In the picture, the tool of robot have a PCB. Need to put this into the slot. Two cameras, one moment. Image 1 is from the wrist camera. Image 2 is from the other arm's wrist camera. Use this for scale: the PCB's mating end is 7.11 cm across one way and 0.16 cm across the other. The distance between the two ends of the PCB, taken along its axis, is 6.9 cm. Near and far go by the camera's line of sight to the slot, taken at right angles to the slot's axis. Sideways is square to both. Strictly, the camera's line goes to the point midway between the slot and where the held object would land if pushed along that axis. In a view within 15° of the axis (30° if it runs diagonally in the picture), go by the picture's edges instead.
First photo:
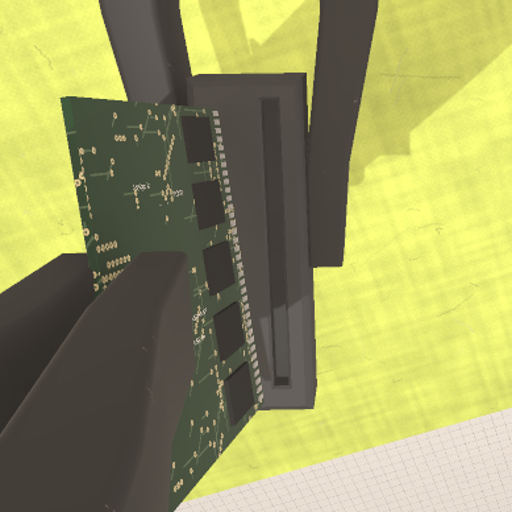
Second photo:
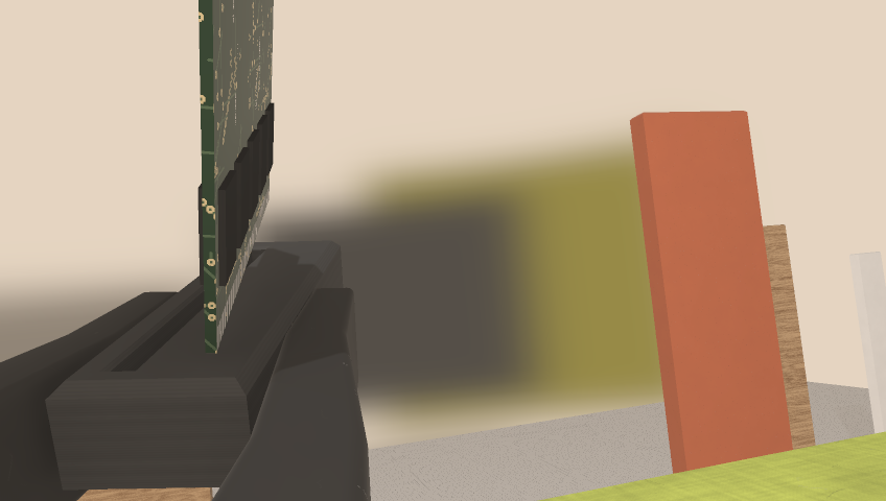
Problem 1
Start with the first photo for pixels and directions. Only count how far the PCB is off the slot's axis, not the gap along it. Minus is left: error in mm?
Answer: -7 mm
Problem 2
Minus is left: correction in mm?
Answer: 7 mm
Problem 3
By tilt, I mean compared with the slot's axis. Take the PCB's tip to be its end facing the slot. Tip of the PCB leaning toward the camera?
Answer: No
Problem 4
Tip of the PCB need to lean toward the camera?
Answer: Yes
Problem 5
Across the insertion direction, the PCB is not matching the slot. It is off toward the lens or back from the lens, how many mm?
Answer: Back from the lens, 4 mm.
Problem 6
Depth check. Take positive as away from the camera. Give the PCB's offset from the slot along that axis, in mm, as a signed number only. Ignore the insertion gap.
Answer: +4
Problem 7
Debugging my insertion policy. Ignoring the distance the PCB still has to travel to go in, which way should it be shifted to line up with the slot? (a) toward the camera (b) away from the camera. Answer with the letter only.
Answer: a
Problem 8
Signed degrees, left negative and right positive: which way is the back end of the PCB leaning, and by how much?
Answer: -11.0°
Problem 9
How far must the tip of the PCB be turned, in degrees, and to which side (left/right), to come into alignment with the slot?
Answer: 11.0 degrees, left
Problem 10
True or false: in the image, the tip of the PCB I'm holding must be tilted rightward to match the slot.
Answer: False
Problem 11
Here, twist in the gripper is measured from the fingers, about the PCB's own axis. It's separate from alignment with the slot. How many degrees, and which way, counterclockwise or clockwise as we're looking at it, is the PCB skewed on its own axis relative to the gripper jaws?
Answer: 7.5 degrees counterclockwise
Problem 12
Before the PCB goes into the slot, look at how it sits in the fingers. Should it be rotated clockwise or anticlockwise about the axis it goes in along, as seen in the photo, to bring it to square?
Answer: It should be rotated clockwise.
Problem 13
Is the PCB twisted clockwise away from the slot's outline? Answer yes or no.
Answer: No
